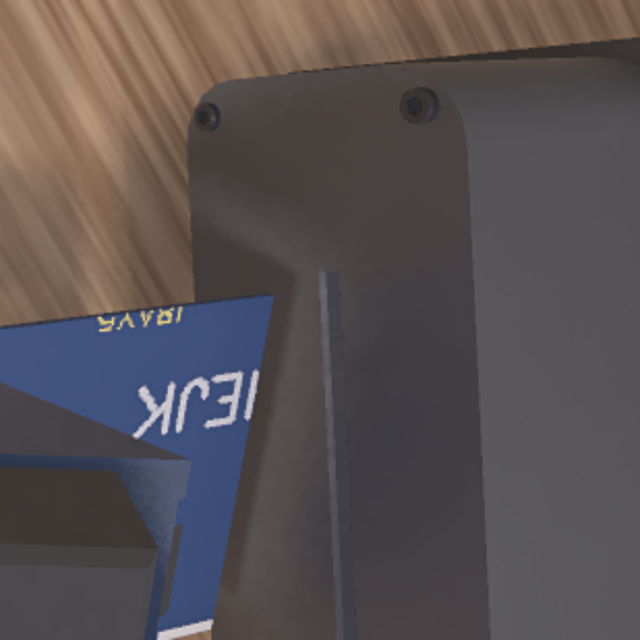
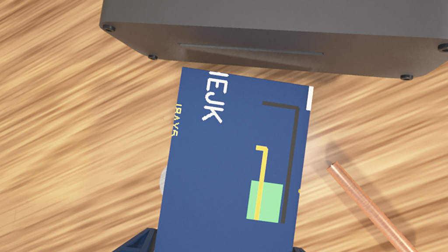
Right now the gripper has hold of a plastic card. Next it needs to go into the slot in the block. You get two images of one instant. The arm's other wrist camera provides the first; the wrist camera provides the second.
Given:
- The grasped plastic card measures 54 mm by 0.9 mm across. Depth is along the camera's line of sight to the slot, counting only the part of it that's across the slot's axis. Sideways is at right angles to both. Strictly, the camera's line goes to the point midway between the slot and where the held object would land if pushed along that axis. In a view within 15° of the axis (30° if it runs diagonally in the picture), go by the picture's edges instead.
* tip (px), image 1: [239, 468]
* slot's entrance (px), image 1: [338, 474]
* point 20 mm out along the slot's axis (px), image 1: [221, 498]
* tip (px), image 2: [248, 76]
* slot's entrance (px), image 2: [246, 48]
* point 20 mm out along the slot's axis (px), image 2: [239, 100]
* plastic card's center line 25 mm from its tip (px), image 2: [239, 137]
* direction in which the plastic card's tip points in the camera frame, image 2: [0.14, -0.99, 0.06]
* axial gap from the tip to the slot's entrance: 8.7 mm
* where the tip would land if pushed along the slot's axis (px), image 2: [251, 55]
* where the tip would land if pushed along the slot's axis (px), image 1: [287, 459]
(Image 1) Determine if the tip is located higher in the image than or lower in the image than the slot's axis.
higher
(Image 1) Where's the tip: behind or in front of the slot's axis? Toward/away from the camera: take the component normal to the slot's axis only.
behind
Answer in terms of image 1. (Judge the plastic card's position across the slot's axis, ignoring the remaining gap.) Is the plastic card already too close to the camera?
No
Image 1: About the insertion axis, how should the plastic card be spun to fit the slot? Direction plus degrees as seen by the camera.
CCW 16.5°
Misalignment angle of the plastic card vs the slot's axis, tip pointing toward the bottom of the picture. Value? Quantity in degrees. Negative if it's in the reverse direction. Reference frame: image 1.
0.0
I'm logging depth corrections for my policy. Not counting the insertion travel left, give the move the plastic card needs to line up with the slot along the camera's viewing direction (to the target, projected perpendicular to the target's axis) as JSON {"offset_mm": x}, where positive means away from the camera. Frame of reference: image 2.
{"offset_mm": -8.7}
